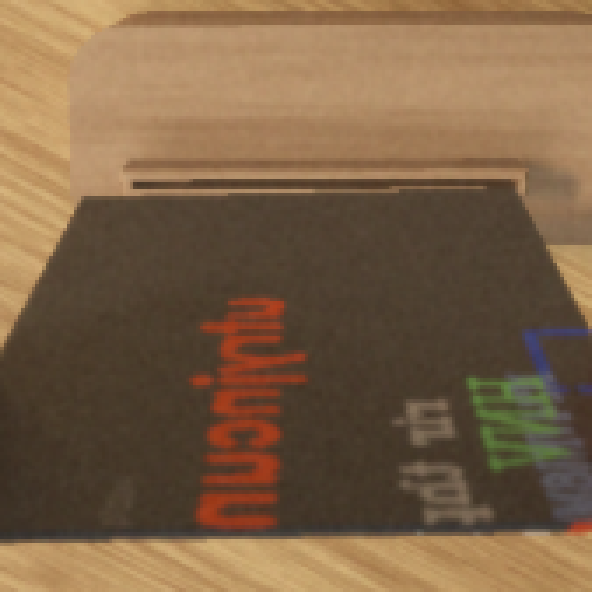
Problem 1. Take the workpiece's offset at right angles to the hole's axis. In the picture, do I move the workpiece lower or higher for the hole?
Move it lower in the picture.
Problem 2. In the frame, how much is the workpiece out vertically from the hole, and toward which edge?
2.5 mm, toward the top edge
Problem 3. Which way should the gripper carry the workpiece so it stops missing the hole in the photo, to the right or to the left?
It should carry it to the right.
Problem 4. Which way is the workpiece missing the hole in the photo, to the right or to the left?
It's missing it to the left.
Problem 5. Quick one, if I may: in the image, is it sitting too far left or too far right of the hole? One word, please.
left
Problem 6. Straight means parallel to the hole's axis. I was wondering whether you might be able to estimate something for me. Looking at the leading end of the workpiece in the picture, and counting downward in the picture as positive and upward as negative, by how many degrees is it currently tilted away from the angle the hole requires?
-5°
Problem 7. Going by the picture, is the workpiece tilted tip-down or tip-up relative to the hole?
tip-up
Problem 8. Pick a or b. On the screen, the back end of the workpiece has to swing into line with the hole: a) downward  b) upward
b
